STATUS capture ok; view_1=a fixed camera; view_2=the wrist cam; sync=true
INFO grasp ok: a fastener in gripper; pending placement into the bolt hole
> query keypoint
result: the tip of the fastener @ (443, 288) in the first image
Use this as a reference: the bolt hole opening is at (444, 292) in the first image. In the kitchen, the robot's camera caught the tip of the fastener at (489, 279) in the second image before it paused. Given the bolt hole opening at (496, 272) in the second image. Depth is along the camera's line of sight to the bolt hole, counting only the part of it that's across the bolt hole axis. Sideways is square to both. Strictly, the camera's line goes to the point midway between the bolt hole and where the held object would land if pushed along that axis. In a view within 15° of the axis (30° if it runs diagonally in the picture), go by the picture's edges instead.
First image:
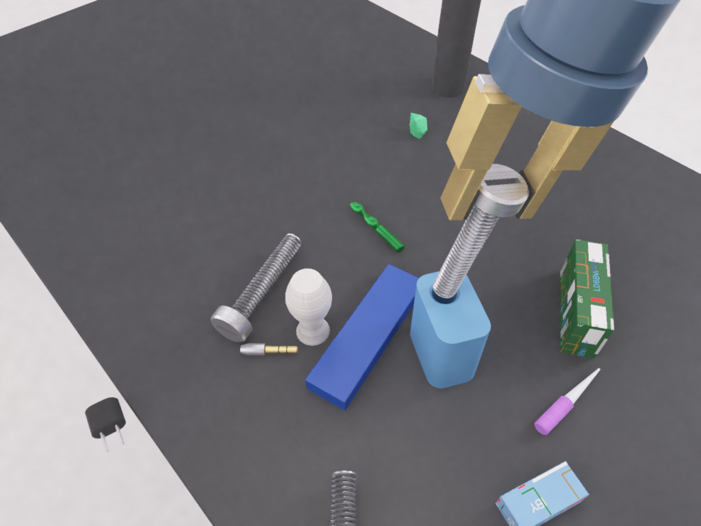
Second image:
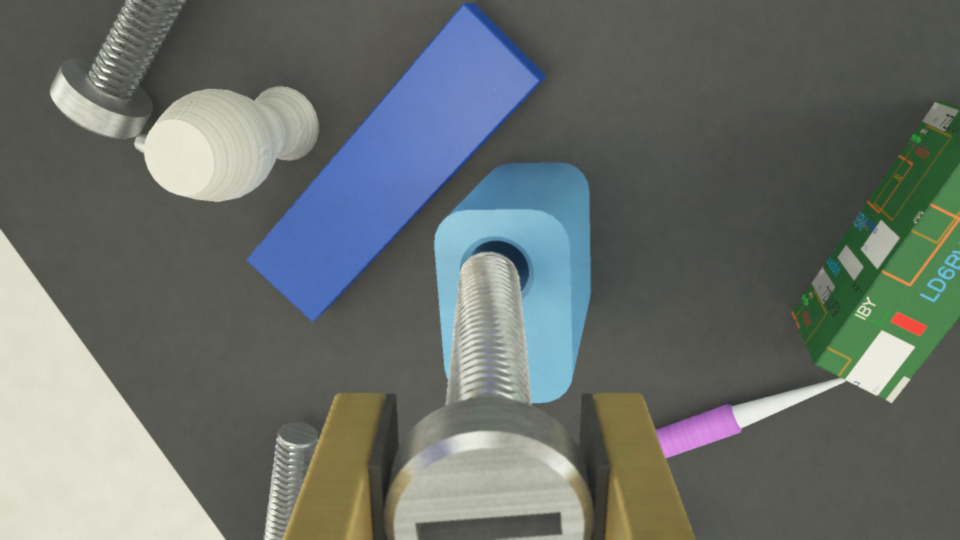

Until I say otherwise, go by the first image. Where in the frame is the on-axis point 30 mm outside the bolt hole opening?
(449, 270)

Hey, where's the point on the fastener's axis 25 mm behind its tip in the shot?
(453, 270)

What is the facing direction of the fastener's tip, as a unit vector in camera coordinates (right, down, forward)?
[-0.19, 0.61, 0.77]

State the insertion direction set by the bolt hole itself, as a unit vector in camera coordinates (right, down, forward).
[0.01, 0.62, 0.79]

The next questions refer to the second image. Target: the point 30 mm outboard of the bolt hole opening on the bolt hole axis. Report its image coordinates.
(477, 305)

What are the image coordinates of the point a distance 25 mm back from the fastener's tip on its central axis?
(489, 310)

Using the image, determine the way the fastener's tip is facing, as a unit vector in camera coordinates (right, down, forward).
[0.00, -0.36, 0.93]

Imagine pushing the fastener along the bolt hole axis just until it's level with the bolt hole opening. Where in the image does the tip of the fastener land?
(492, 273)

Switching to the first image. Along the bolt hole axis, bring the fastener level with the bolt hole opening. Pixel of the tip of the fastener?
(443, 292)

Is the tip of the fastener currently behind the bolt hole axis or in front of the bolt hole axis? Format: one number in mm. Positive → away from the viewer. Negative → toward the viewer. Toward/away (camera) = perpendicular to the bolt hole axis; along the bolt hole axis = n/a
-1

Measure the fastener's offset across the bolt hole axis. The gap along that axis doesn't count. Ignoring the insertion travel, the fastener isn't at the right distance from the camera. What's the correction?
Move it farther from the camera.

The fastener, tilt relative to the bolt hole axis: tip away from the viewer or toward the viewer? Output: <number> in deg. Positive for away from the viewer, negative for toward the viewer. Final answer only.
-4

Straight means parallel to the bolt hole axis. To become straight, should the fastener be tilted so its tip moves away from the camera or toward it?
It should be tilted so its tip moves away from the camera.

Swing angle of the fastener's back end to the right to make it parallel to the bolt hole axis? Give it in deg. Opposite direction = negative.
-11

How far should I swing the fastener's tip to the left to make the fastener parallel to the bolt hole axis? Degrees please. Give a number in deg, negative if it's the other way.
-11

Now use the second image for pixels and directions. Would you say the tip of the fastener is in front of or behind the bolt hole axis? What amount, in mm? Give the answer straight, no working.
1 mm behind

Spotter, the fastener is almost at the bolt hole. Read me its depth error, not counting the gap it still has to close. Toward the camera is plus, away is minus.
-1 mm
